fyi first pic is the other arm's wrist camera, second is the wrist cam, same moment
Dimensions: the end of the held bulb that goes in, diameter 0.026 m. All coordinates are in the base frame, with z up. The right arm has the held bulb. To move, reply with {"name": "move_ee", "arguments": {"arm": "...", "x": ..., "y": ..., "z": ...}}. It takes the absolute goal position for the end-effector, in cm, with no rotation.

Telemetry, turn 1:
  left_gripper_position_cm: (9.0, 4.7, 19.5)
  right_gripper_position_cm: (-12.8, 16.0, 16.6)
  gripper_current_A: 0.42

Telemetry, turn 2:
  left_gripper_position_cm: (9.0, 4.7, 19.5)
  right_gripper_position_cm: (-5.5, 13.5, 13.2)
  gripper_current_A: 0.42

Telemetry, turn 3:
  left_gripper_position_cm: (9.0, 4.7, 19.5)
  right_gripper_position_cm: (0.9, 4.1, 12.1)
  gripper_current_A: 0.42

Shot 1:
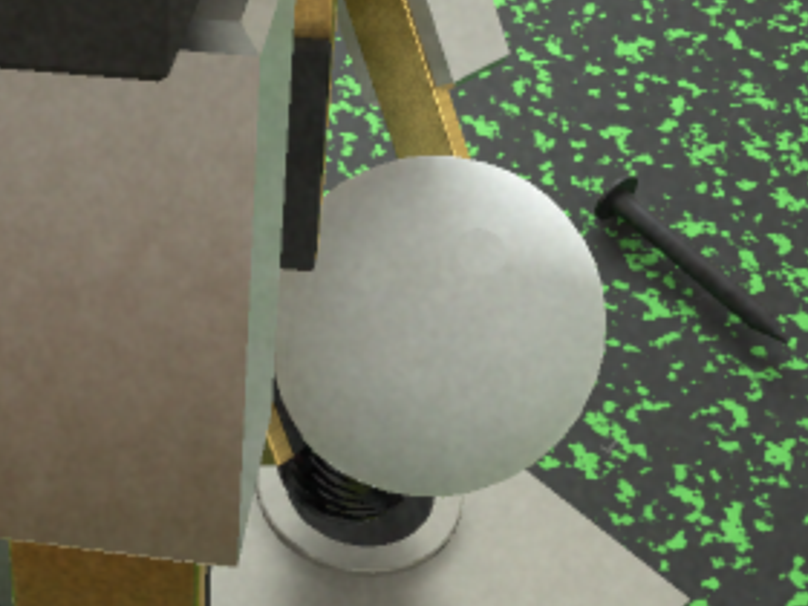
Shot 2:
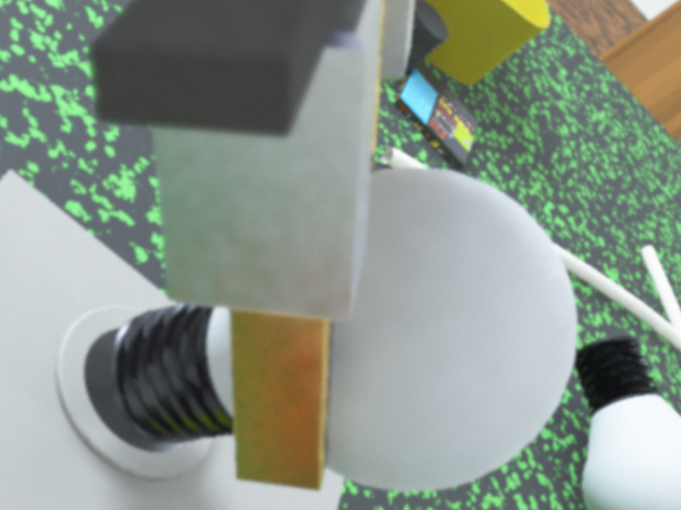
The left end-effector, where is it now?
(9.0, 4.7, 19.5)
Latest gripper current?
0.42 A
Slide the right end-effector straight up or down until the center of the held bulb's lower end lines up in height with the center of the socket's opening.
{"name": "move_ee", "arguments": {"arm": "right", "x": 0.9, "y": 4.1, "z": 11.1}}
